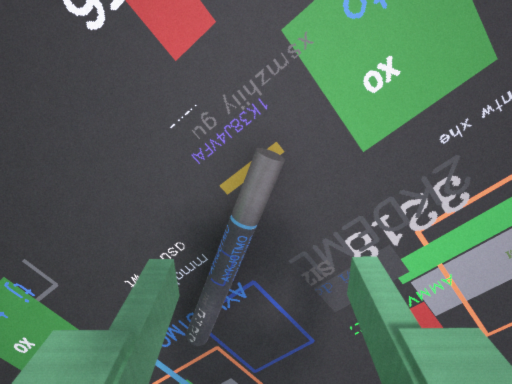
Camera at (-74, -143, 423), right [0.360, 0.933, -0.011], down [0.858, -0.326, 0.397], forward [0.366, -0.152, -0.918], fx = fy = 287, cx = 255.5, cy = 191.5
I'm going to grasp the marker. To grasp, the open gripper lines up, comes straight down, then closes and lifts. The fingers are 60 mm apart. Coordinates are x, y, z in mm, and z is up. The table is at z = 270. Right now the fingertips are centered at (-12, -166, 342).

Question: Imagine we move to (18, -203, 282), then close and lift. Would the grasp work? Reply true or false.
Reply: false

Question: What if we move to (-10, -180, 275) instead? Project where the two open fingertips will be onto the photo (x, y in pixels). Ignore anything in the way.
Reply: (187, 207) and (291, 205)

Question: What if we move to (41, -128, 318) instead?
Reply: (312, 302) and (439, 301)
